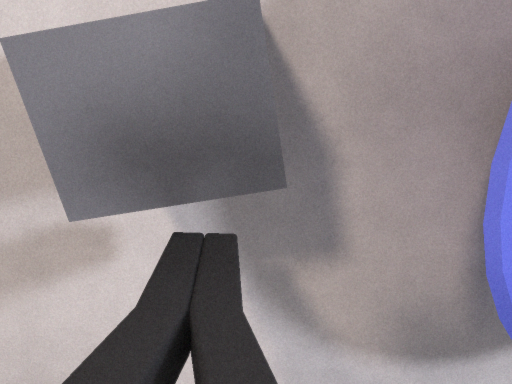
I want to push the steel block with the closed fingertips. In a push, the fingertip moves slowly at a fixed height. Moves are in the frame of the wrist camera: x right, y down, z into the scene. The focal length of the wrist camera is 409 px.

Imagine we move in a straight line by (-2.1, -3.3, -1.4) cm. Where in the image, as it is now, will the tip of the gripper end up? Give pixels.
(105, 117)

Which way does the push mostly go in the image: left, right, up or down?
up

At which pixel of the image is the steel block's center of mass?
(175, 96)

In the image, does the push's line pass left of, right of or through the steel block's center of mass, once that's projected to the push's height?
Left of it

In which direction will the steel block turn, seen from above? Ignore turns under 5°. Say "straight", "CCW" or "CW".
CW

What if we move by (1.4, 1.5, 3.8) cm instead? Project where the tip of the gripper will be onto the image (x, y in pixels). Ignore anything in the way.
(257, 280)

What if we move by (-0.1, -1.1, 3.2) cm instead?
(213, 208)

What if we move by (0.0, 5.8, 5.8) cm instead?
(223, 376)

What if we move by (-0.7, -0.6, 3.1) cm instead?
(196, 223)
